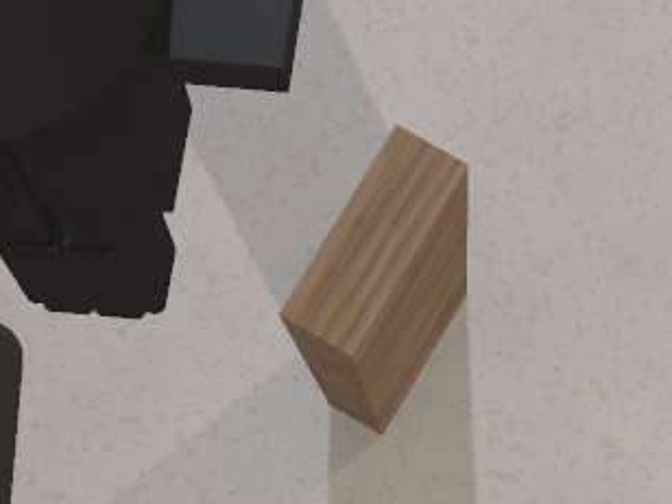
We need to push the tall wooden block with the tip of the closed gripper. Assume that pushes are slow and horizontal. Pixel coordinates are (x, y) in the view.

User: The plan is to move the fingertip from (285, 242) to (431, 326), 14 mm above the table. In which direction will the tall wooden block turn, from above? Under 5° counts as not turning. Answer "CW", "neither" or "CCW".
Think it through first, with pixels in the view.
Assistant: In the view, it goes mostly right.
The center of mass is at (388, 303). Projected to the push's height, it's at (395, 338).
The push's line passes above the center of mass.
Pushing right, above the center of mass, turns it clockwise.
Answer: CW
